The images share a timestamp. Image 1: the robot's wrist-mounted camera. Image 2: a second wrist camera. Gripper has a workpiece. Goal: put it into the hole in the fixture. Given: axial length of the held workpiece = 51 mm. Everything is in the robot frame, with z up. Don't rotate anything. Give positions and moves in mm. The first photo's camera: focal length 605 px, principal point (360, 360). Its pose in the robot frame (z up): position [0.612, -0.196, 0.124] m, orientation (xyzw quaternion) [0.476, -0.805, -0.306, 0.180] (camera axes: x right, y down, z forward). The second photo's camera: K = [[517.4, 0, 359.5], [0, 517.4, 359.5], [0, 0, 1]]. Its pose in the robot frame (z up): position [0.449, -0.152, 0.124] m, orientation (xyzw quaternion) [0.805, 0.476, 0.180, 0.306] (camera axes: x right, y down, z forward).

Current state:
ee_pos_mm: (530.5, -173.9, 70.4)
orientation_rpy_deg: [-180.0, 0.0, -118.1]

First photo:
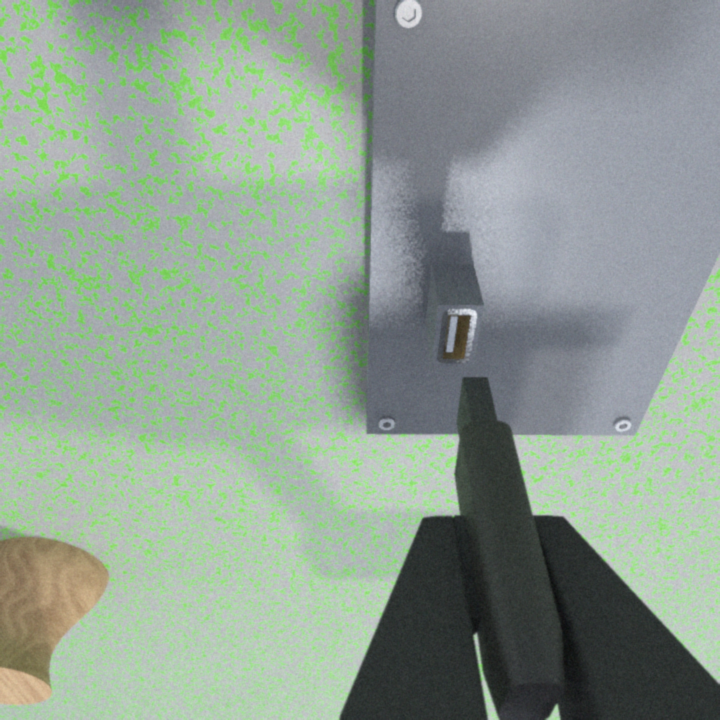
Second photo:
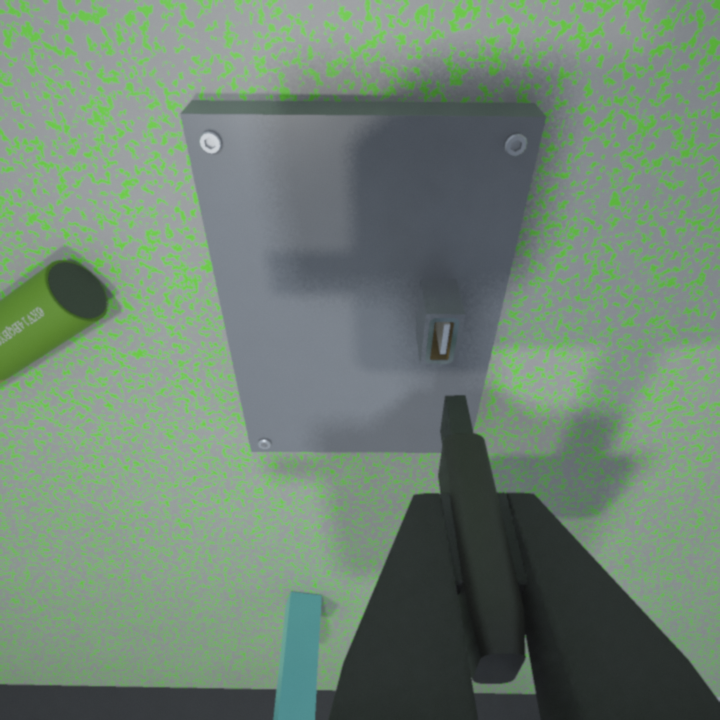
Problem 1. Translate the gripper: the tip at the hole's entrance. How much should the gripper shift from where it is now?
(-2.6, 1.3, -21.5)

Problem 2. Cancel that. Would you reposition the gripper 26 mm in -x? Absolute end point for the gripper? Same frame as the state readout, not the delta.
(504.5, -173.9, 70.4)

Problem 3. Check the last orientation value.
[-180.0, 0.0, -118.1]
